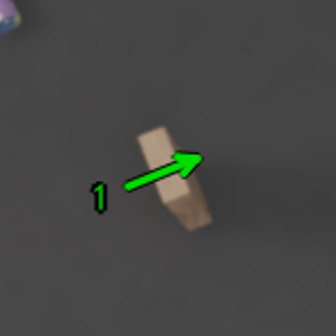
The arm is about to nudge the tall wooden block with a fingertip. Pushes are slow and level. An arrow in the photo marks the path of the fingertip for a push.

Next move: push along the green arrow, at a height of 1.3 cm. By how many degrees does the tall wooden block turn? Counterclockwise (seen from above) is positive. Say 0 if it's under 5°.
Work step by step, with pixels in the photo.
The push goes from (128, 186) to (196, 158).
In the photo, it goes mostly right.
The center of mass is at (177, 181). Projected to the push's height, it's at (184, 190).
The push's line passes above the center of mass.
Pushing right, above the center of mass, turns it clockwise.
Answer: -63
